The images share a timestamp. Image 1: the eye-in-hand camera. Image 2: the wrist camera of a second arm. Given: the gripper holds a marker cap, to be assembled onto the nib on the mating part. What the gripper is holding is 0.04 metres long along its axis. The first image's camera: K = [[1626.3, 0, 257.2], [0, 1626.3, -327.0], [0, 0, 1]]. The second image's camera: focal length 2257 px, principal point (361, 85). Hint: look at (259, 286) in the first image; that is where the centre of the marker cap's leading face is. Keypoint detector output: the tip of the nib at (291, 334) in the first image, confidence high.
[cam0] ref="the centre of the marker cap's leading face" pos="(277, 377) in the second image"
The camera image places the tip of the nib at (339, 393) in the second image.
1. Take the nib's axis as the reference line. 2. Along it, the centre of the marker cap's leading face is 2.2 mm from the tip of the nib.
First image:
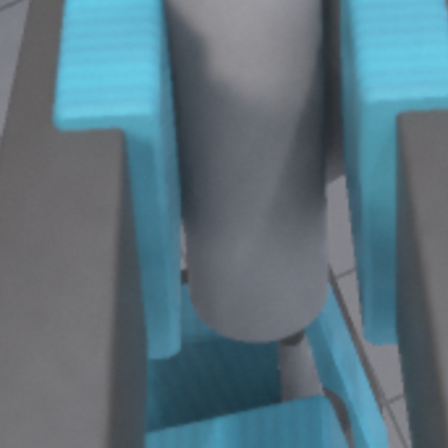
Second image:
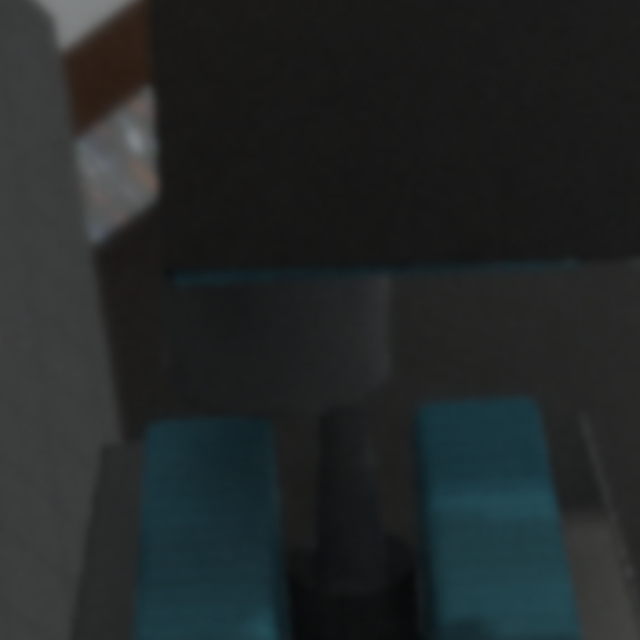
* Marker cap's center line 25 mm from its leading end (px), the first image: (244, 39)
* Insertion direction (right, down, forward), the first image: [0.14, 0.89, 0.44]
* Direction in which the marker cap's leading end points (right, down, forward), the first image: [0.04, 0.88, 0.47]
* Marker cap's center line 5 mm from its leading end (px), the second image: (273, 281)
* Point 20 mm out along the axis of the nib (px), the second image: (315, 16)
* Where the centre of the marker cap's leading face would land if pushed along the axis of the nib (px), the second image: (280, 417)
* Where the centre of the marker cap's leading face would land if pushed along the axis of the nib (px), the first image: (263, 306)

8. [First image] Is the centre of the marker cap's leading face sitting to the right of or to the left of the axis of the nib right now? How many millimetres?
Left, 1.7 mm

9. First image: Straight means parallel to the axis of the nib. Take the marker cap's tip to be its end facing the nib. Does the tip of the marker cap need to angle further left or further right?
Further right

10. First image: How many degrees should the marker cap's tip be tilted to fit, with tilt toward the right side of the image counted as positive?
6°

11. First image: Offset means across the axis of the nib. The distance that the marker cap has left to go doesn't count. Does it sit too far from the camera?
Yes.

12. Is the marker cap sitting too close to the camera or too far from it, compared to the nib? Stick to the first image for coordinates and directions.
Too far

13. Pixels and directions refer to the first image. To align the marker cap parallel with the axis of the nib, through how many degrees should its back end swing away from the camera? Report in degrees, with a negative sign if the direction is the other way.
3

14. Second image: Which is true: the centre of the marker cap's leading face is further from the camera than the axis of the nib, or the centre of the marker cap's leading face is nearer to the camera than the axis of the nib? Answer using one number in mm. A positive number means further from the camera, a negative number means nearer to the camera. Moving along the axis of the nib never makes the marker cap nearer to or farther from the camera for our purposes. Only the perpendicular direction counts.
-2.1

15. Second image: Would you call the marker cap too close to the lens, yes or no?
Yes
